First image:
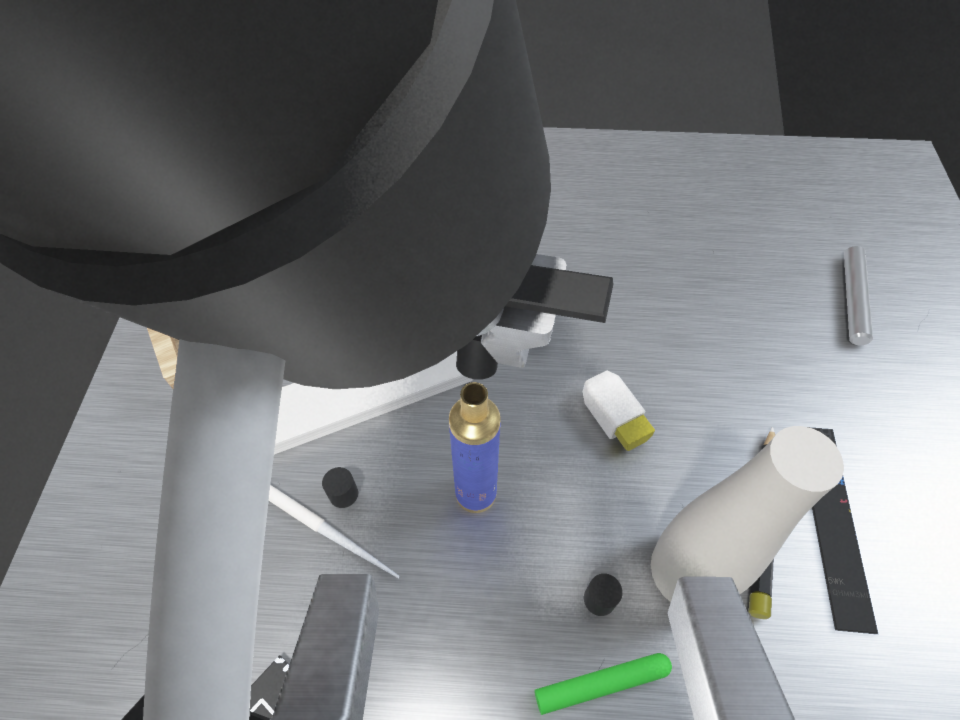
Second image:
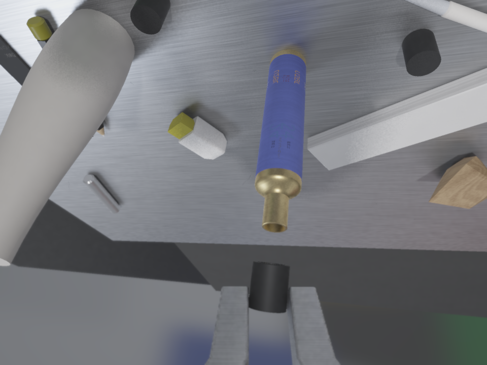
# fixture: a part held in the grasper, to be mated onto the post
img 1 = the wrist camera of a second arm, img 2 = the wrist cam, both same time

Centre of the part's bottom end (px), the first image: (476, 366)
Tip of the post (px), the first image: (474, 393)
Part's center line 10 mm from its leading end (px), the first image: (479, 343)
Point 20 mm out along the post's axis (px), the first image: (473, 364)
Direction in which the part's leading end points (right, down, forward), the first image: [-0.10, 0.77, 0.63]
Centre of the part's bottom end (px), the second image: (271, 263)
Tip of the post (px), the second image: (274, 227)
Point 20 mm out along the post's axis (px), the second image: (270, 278)
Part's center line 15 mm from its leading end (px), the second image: (267, 304)
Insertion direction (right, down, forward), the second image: [0.12, -0.85, 0.52]
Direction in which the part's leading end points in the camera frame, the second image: [0.12, -0.97, 0.21]
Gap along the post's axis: 13.3 mm
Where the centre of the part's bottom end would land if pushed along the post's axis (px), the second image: (274, 231)
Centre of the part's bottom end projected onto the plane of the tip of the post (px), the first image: (476, 386)
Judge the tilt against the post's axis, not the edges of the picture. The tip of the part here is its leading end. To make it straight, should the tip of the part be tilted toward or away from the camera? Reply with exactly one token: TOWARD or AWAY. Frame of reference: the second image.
AWAY
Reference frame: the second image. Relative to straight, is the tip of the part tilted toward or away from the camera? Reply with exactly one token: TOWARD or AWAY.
TOWARD
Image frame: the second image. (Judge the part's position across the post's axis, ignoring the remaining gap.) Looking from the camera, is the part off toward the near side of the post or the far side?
Far side
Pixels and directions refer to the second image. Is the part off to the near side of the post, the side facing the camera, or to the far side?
far
